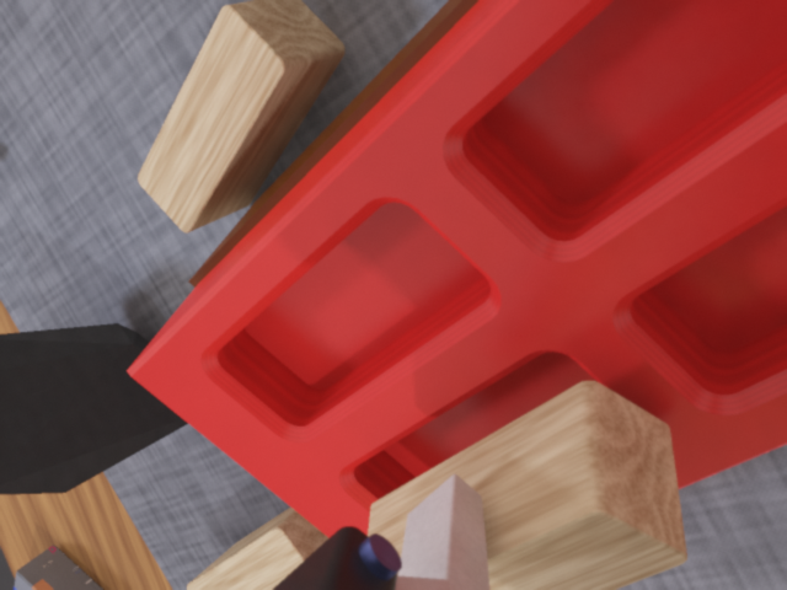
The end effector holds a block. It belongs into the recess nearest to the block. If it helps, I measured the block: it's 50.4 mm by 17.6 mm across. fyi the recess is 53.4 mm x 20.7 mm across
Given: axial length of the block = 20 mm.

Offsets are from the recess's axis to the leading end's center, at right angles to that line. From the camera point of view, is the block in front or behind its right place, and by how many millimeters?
In front, 6.5 mm
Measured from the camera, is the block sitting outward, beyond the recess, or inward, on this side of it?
Inward
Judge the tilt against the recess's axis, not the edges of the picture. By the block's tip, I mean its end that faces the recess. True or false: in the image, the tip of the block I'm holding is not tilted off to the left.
False
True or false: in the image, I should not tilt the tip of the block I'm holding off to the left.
True
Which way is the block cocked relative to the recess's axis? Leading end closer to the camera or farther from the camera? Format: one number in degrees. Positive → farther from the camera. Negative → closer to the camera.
-8
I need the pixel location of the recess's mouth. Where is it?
[481, 463]
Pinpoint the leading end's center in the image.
[508, 470]
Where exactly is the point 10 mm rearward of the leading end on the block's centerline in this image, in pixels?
[508, 528]
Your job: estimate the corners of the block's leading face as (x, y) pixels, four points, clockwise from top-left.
[366, 505], [589, 375], [675, 427], [446, 542]
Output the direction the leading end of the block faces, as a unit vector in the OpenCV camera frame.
[0.08, -0.74, 0.67]
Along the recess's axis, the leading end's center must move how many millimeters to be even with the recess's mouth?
5.0 mm
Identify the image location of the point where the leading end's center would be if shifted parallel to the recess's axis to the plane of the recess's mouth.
[515, 447]
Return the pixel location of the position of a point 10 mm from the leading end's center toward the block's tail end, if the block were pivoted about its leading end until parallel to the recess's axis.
[492, 519]
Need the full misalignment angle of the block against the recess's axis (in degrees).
17
